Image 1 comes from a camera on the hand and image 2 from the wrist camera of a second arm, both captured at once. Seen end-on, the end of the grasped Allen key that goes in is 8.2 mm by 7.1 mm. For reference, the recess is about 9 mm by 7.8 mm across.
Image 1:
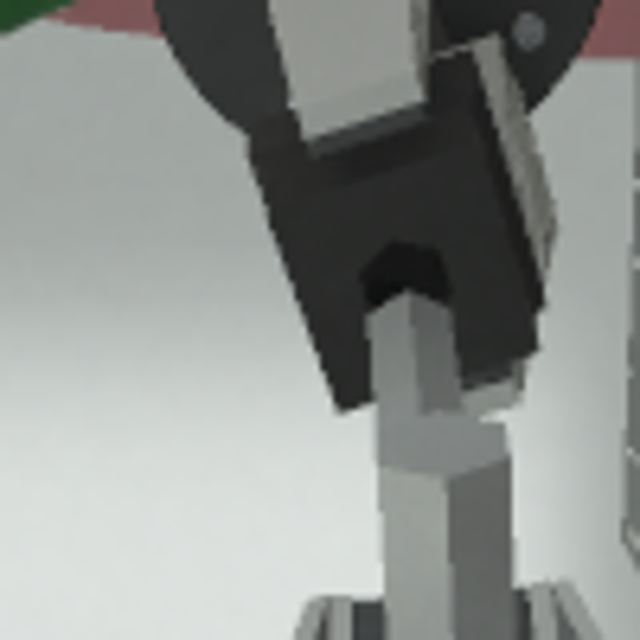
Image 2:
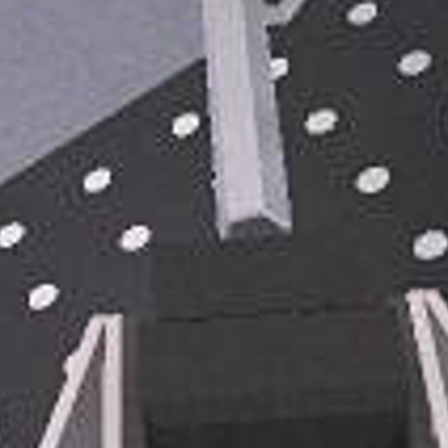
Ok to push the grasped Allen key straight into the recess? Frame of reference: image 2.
Not yet. Roll the grasped Allen key 14° anticlockwise, as seen from its tail end. Then guide it straight in.
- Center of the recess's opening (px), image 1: (405, 284)
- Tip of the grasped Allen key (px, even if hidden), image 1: (409, 331)
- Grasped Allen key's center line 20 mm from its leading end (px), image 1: (419, 432)
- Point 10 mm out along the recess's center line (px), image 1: (409, 327)
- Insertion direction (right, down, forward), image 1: [0.01, -0.55, 0.83]
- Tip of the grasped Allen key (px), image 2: (255, 238)
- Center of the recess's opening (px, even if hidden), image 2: (261, 306)
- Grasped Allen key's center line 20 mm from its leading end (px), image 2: (244, 126)
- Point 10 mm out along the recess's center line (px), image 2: (255, 242)
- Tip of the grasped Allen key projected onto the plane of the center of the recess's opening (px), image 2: (262, 306)
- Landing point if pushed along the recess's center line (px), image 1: (405, 285)
